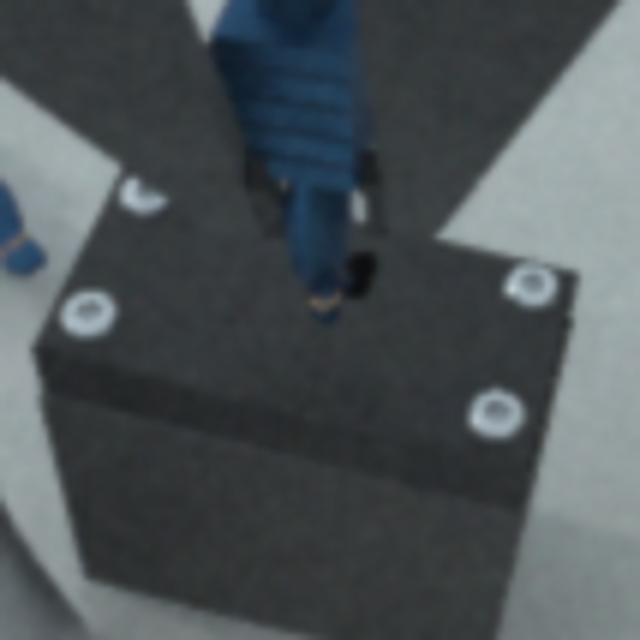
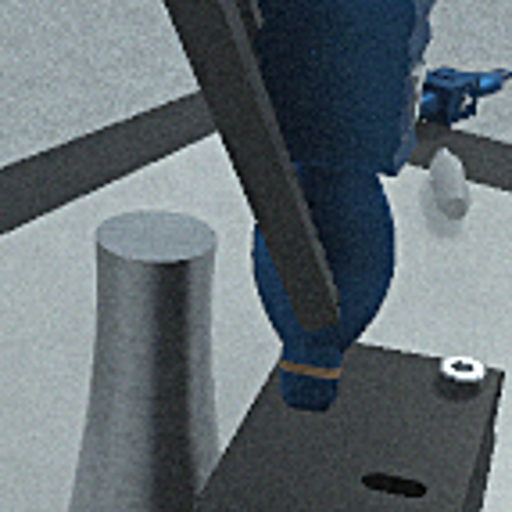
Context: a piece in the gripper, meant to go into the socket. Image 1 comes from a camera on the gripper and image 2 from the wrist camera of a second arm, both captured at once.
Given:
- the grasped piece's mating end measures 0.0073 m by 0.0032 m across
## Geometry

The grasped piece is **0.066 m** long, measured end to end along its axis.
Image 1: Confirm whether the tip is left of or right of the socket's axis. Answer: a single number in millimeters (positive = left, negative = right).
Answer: 3

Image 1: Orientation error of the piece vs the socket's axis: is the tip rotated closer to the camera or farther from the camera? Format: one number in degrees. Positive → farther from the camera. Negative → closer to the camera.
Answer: -1

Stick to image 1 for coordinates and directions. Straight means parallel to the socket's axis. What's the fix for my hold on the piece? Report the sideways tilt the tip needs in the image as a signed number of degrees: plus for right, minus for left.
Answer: -4°

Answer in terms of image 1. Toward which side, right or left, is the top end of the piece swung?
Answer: left

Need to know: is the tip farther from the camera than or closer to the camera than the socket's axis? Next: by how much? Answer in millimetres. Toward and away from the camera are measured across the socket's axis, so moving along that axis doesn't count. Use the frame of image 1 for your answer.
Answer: Closer, 11 mm

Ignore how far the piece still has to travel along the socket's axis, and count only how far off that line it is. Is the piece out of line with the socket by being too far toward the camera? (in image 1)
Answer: Yes
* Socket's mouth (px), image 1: (359, 274)
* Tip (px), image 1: (331, 308)
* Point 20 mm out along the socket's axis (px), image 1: (363, 167)
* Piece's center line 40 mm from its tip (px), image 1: (306, 55)
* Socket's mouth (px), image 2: (394, 484)
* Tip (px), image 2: (306, 406)
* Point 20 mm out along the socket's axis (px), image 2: (416, 337)
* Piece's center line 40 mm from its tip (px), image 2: (343, 63)
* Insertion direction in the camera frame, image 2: [-0.05, 0.82, 0.57]
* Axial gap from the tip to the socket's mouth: 8 mm
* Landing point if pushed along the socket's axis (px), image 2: (300, 463)
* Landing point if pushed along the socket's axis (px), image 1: (330, 348)
